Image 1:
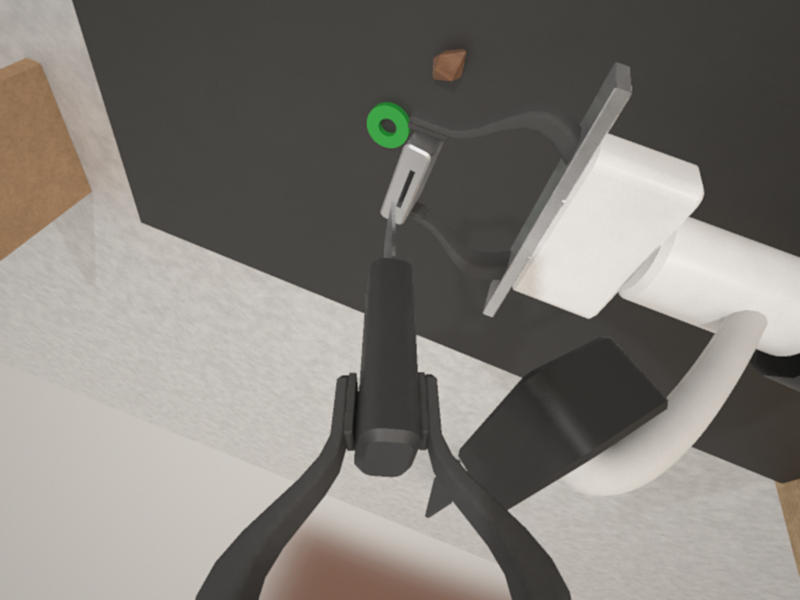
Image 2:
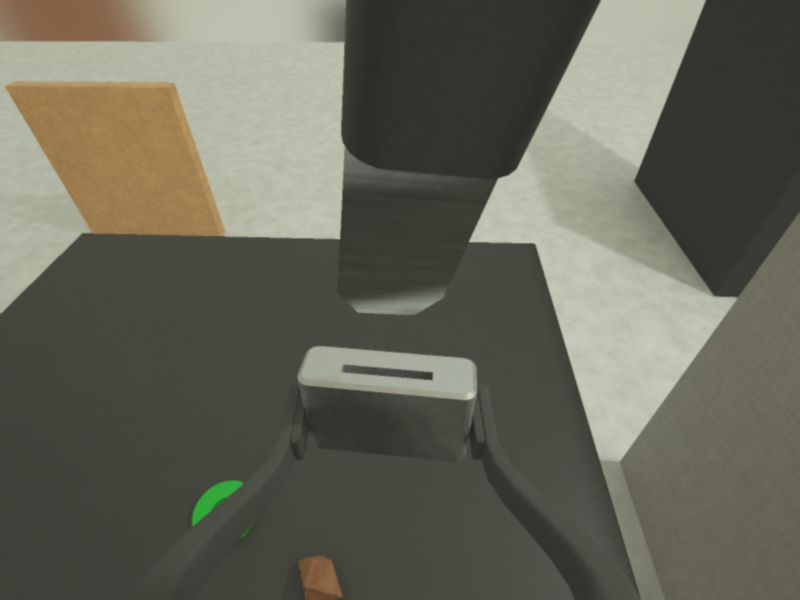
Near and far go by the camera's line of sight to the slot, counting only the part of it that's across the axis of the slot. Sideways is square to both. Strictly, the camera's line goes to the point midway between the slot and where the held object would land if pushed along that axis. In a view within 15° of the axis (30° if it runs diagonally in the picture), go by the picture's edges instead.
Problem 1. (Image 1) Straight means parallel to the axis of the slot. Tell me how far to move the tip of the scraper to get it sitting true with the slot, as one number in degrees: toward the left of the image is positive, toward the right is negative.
-16.4°

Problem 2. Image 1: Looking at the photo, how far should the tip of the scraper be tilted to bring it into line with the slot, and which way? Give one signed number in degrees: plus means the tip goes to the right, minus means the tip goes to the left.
16.4°

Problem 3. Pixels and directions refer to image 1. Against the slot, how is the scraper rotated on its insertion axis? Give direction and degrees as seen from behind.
Anticlockwise 9.3°

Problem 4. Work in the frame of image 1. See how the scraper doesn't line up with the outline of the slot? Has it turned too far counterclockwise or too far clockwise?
counterclockwise

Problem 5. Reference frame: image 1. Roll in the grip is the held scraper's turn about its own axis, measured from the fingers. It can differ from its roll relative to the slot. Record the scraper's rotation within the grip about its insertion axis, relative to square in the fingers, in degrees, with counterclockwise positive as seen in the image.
-9.9°

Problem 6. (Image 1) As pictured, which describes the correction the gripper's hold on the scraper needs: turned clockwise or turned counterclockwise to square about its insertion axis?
It needs to be turned counterclockwise.

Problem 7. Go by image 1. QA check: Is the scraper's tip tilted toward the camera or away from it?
The tip is tilted 13.7° away from the camera.
